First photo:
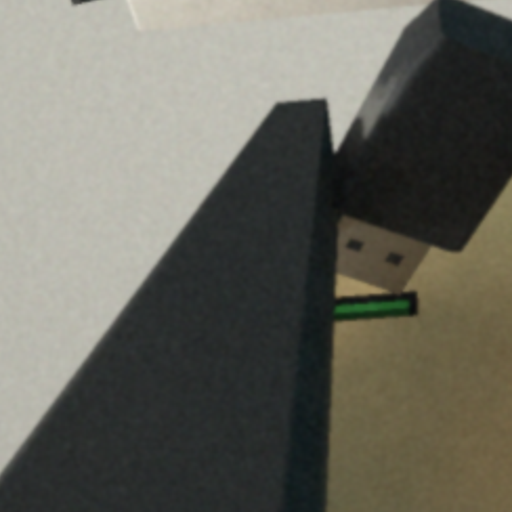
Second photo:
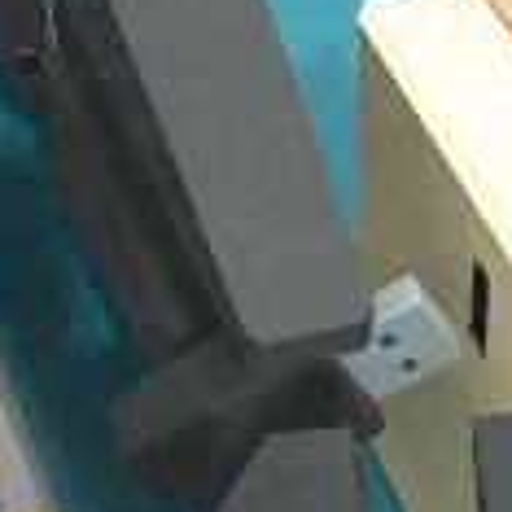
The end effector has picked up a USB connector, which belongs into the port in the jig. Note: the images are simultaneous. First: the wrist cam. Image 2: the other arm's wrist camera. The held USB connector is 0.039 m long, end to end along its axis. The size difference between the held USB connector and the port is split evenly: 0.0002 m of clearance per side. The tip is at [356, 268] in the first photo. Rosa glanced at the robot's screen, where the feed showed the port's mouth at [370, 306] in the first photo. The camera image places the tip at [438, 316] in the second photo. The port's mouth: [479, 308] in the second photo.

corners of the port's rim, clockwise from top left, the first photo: [322, 297], [417, 290], [419, 315], [321, 323]
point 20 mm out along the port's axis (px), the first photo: [352, 171]
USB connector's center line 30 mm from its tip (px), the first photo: [461, 96]
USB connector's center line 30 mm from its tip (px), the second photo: [213, 429]
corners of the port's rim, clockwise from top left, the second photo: [474, 254], [491, 282], [485, 360], [468, 332]
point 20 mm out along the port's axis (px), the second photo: [314, 348]
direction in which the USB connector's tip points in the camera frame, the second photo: [0.86, -0.46, -0.24]
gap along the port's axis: 5.5 mm
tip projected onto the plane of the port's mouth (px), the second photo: [482, 305]
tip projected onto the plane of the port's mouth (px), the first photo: [361, 303]
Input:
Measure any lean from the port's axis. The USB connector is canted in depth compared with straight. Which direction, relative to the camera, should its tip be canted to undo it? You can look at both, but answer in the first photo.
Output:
Toward the camera
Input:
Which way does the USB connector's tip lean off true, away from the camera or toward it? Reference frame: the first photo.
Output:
Away
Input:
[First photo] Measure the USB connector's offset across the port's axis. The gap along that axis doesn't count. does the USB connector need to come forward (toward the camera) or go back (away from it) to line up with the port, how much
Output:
forward, 0.9 mm
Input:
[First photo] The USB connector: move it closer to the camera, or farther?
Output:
Closer
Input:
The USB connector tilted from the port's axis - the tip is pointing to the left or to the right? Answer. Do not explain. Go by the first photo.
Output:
left
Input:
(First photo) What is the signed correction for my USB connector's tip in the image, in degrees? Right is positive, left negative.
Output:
28°
